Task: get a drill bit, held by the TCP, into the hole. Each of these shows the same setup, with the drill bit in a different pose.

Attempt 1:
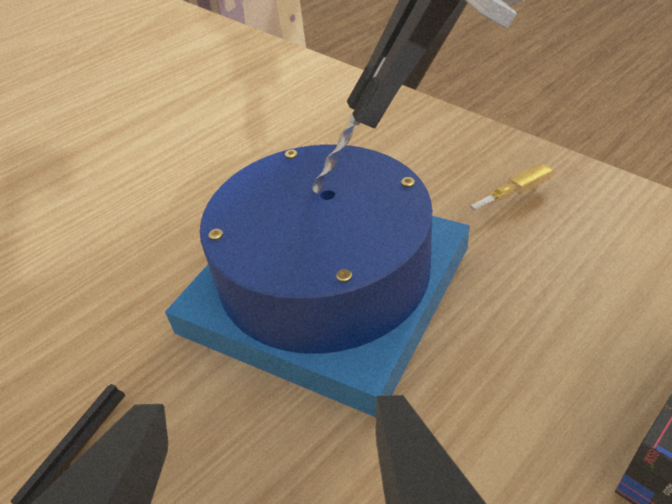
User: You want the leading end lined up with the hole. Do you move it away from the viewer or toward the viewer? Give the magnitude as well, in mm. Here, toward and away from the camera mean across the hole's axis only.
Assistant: 3.6 mm toward

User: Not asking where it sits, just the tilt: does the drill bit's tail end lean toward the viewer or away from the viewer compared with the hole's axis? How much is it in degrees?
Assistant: 6.6° away

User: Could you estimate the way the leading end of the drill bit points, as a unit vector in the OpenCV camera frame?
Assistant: [-0.47, 0.73, 0.50]

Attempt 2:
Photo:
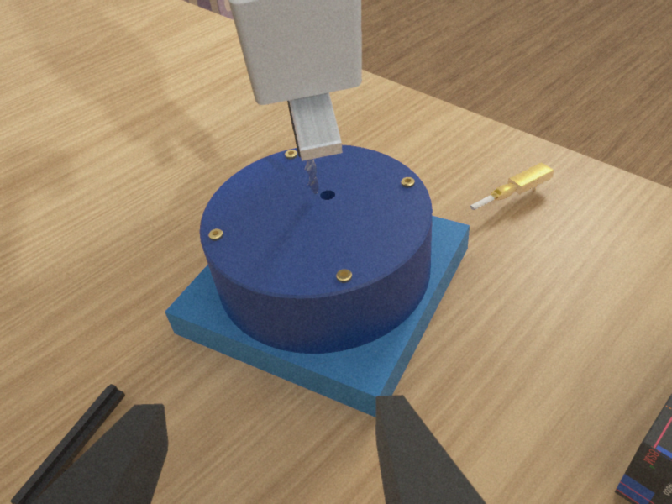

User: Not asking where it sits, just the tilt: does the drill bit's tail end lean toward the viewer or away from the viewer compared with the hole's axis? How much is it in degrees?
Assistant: 22.0° toward

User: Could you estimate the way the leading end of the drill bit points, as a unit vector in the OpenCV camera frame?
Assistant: [0.05, 0.41, 0.91]

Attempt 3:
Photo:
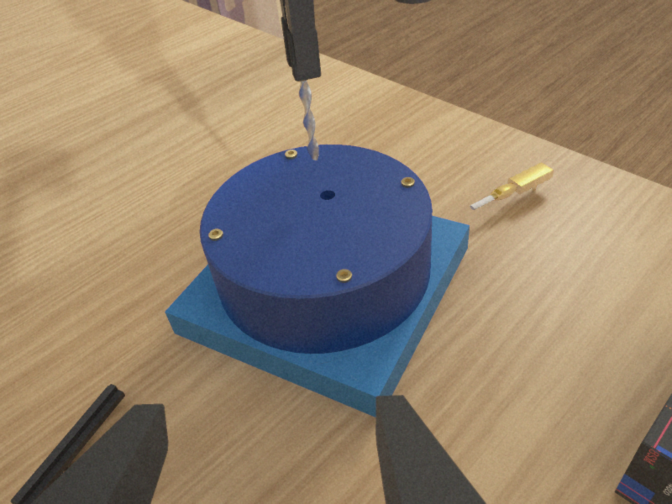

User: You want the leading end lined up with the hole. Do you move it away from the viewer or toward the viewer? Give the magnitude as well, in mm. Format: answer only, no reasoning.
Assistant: 3.1 mm toward

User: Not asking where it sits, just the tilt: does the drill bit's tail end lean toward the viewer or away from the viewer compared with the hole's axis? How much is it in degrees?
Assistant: 0.9° away

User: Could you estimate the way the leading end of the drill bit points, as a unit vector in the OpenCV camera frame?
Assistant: [0.09, 0.72, 0.68]

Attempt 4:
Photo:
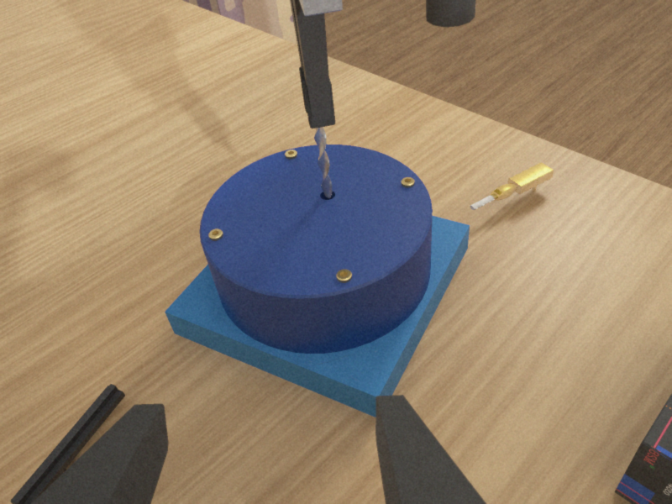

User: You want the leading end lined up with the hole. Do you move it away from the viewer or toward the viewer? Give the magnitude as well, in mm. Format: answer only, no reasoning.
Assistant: 0.0 mm

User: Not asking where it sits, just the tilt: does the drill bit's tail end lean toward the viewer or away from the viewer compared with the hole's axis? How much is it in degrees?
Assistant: 0.0°

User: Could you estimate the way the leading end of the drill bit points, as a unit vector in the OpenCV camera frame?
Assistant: [0.09, 0.71, 0.69]

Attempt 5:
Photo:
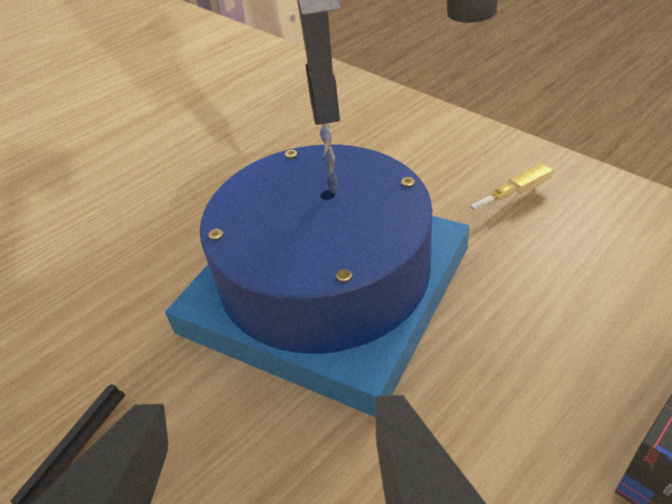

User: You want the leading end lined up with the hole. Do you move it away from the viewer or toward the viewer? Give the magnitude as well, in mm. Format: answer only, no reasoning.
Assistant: 2.7 mm toward

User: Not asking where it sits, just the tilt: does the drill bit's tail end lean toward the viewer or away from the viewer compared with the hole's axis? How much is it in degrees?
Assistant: 0.3° toward

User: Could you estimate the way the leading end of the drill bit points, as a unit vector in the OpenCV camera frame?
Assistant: [0.10, 0.71, 0.70]

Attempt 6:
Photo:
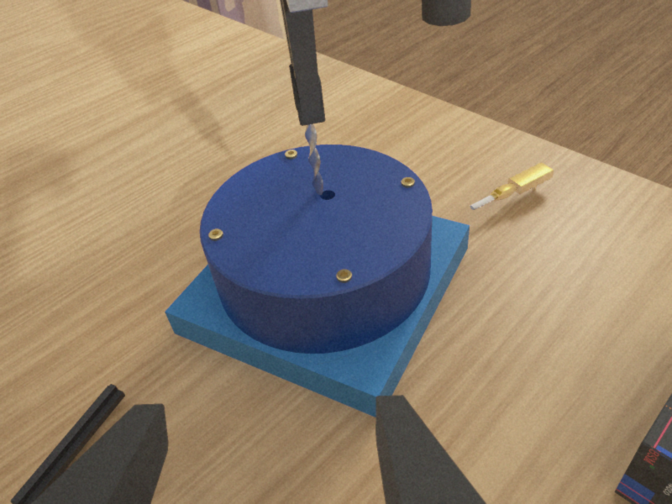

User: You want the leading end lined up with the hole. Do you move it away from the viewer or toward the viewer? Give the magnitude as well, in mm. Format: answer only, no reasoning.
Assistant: 2.1 mm toward

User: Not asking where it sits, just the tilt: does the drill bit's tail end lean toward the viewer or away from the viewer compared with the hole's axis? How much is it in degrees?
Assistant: 0.0°

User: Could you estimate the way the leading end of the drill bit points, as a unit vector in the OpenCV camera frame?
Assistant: [0.09, 0.71, 0.69]

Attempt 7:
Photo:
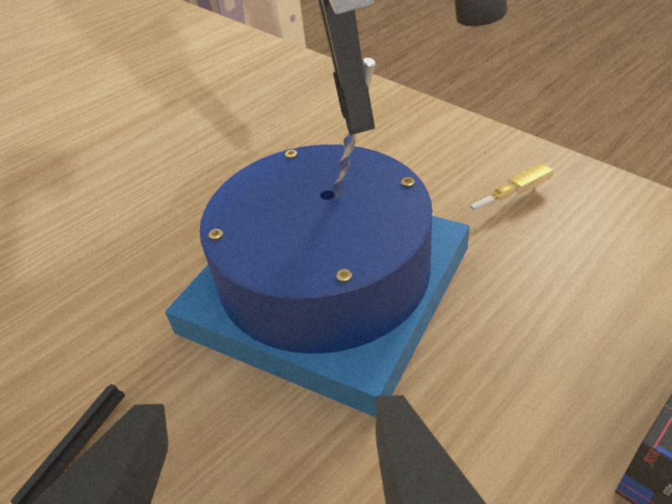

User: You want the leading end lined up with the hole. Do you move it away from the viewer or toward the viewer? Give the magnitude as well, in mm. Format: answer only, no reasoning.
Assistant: 2.6 mm away

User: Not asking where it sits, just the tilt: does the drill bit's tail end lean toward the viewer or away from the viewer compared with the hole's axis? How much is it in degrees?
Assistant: 5.2° toward

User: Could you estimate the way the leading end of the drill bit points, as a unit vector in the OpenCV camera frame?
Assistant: [-0.18, 0.66, 0.73]

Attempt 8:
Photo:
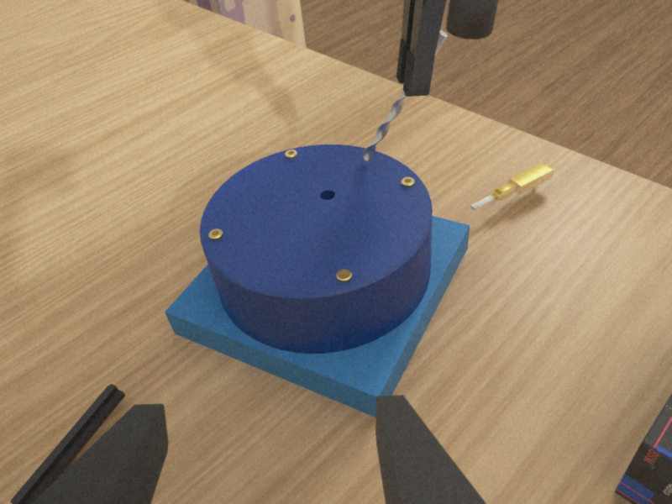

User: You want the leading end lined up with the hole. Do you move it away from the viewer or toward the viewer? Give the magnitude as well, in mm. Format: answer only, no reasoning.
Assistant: 23.8 mm toward

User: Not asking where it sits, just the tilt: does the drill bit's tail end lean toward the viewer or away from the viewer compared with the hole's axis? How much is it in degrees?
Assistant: 3.4° away

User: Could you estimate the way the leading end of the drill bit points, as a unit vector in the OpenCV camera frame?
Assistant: [-0.45, 0.69, 0.57]
